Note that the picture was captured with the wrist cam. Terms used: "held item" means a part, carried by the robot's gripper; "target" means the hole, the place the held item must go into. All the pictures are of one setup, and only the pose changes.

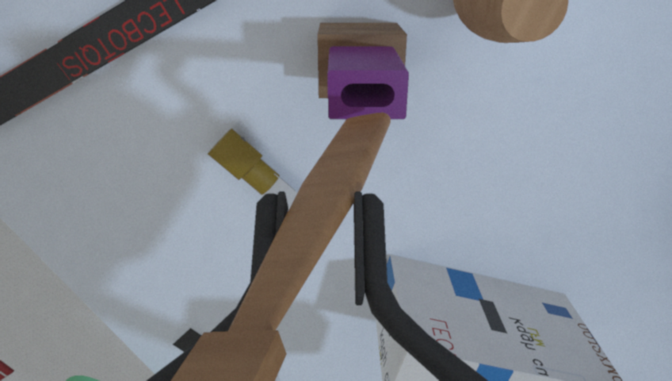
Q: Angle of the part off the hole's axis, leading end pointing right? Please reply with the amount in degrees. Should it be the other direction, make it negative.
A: +13

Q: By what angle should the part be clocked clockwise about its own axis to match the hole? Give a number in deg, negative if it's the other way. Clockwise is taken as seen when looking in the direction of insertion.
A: +14

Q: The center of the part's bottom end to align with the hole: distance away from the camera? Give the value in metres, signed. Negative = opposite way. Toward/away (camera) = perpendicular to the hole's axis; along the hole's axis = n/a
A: -0.005
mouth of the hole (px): (367, 95)

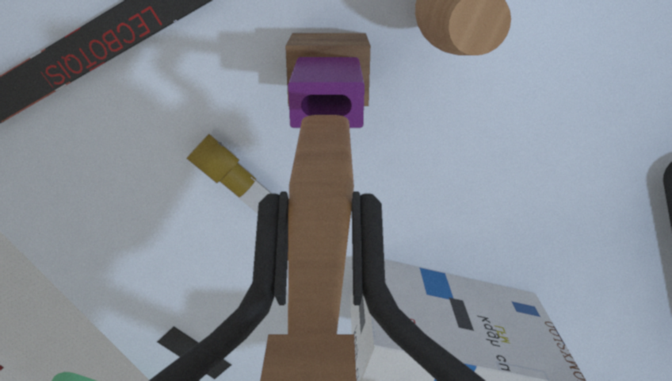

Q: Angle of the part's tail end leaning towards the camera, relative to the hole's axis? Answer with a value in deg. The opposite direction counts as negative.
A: 0

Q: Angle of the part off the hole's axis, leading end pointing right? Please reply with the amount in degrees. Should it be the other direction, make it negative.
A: 0

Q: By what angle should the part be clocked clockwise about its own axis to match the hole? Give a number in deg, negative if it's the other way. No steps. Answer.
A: 0

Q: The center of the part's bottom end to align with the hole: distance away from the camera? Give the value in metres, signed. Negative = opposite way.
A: 0.000
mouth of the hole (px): (326, 105)

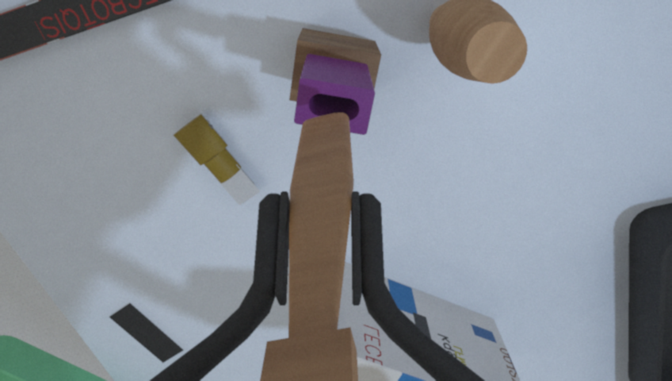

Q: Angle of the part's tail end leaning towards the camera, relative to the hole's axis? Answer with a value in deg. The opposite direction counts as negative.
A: 0

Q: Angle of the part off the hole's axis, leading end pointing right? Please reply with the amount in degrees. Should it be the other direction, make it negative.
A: 0

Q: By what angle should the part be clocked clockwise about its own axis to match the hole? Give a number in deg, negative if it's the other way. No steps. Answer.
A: +22

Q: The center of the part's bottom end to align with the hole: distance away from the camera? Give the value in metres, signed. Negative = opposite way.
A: 0.000
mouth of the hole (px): (334, 107)
